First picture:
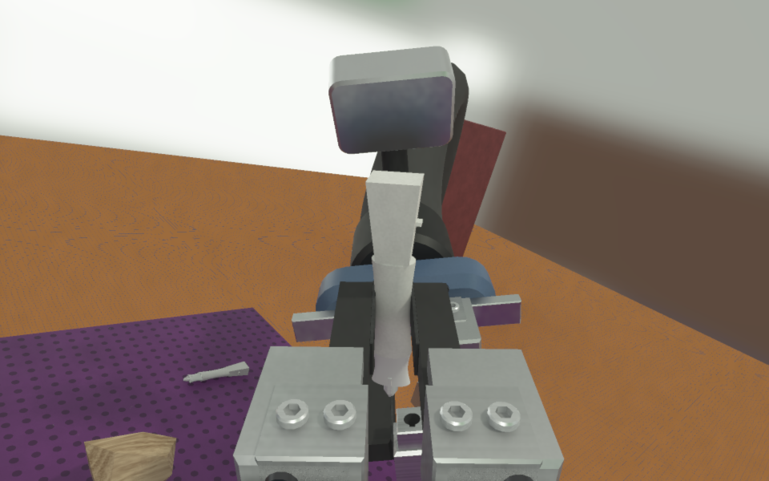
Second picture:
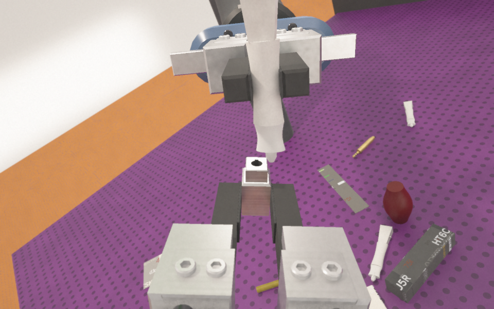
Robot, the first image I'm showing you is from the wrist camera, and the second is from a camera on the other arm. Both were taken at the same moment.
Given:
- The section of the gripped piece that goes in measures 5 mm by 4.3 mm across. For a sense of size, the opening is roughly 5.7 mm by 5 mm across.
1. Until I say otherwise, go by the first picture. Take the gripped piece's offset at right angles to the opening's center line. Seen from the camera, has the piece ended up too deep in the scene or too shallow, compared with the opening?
Too deep
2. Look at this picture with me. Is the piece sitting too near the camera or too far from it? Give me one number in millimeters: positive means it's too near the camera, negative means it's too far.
-6.3 mm
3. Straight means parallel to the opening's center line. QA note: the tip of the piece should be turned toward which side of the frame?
Right
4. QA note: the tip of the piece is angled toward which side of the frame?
Left
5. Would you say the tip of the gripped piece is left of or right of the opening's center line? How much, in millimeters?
left, 5.5 mm
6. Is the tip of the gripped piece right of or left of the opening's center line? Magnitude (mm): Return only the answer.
left, 5.5 mm
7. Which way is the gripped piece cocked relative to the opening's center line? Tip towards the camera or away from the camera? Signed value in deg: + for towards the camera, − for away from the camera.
-4
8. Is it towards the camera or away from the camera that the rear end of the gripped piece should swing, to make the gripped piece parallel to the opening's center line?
away
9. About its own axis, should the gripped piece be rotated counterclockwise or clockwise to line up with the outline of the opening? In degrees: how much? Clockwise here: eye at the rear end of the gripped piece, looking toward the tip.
counterclockwise, 10°
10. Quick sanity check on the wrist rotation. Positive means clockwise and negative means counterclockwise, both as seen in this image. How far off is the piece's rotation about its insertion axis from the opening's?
10°
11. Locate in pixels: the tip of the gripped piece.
(390, 393)
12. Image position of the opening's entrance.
(412, 419)
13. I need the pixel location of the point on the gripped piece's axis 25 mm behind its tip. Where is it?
(392, 325)
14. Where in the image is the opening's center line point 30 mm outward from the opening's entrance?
(403, 331)
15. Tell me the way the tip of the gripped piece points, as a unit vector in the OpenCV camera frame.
[-0.01, 0.90, 0.43]
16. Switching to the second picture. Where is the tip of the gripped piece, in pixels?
(271, 161)
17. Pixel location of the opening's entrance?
(256, 163)
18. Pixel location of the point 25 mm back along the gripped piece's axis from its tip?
(267, 100)
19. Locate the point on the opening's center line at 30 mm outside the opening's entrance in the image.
(258, 96)
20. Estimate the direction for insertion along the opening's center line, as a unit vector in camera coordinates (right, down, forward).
[-0.01, 0.86, 0.51]
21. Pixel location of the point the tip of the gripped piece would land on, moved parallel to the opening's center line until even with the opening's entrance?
(271, 171)
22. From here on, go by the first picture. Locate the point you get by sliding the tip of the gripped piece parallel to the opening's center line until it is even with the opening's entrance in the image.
(392, 406)
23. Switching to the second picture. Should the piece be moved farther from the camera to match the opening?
Yes
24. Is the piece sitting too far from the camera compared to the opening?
No
